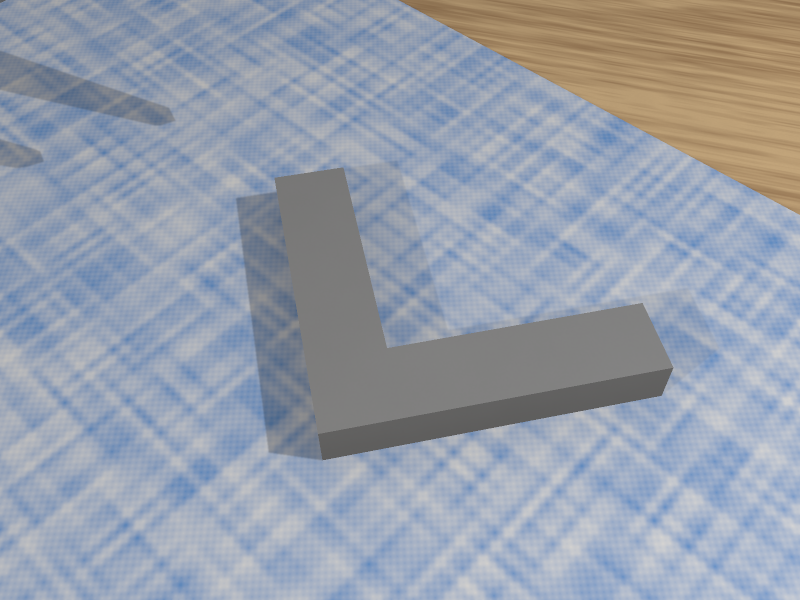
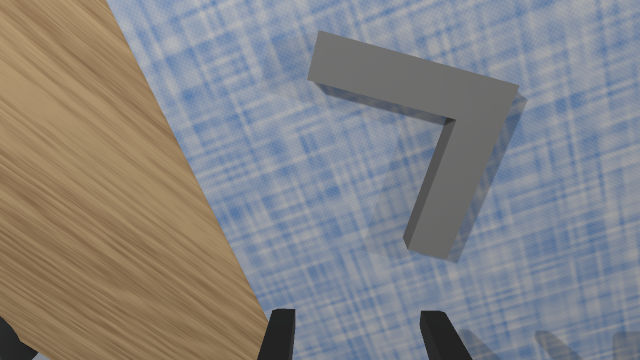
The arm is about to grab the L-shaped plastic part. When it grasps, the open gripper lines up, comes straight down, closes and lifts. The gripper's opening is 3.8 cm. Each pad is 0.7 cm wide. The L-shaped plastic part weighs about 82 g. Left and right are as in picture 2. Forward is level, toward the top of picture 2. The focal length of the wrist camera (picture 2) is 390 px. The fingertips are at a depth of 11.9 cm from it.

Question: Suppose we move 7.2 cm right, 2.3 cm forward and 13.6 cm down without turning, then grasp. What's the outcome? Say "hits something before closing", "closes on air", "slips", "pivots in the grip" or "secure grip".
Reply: secure grip

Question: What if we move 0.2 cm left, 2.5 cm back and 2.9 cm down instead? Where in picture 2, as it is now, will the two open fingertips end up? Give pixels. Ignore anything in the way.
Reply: (297, 320) and (393, 321)
